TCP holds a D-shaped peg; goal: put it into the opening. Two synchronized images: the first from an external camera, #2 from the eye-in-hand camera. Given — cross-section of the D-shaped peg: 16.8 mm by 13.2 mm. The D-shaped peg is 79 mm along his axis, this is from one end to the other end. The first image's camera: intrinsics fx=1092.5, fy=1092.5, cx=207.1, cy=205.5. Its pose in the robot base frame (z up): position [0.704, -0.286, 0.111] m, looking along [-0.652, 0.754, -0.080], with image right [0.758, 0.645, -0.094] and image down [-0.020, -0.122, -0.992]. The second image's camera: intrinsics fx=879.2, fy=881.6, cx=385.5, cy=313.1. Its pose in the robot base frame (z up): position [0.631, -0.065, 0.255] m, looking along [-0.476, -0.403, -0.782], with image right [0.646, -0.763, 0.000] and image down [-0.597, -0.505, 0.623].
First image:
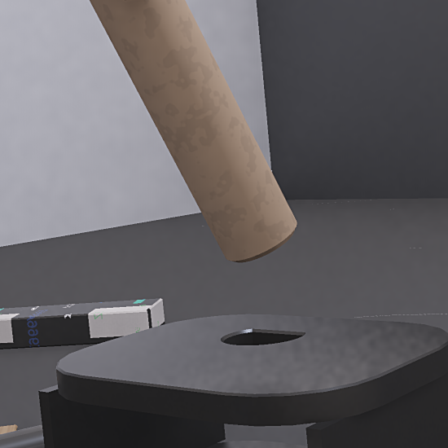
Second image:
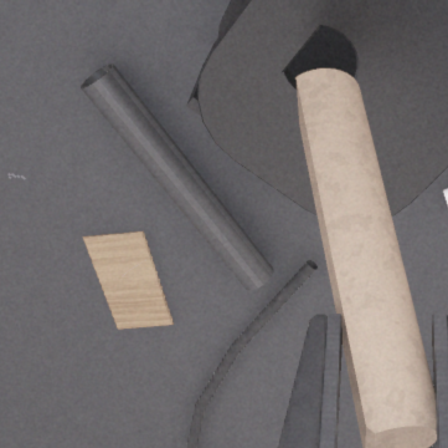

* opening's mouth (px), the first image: (263, 335)
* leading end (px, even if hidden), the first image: (263, 244)
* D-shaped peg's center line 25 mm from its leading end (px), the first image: (209, 140)
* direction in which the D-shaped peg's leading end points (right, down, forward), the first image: [0.45, 0.85, 0.26]
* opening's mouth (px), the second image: (319, 64)
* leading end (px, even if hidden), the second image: (319, 94)
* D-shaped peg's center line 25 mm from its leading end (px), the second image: (340, 188)
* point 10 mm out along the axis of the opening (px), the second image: (316, 82)
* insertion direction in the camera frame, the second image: [0.00, -0.62, 0.78]
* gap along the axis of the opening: 20 mm
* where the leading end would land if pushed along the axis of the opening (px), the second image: (324, 56)
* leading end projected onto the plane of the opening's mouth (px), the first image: (271, 336)
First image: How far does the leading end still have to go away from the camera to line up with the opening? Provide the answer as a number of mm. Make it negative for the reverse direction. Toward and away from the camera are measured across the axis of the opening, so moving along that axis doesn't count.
1
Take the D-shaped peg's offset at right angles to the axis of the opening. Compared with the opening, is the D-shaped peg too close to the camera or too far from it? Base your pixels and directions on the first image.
Too close
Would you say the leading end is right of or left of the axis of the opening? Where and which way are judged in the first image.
right
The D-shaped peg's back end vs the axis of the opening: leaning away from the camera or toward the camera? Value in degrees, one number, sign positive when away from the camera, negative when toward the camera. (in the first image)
-12.8
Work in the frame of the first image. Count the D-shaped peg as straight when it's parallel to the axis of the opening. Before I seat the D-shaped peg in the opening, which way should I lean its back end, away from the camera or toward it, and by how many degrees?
Away from the camera, by 12.8 degrees.
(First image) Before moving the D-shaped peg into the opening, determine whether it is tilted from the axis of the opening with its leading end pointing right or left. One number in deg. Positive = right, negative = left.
20.9
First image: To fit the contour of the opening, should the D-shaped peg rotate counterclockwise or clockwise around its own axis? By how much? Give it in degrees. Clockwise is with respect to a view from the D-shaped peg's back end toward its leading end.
40.3° clockwise
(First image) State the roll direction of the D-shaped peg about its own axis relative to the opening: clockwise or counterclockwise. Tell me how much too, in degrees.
40.3° counterclockwise
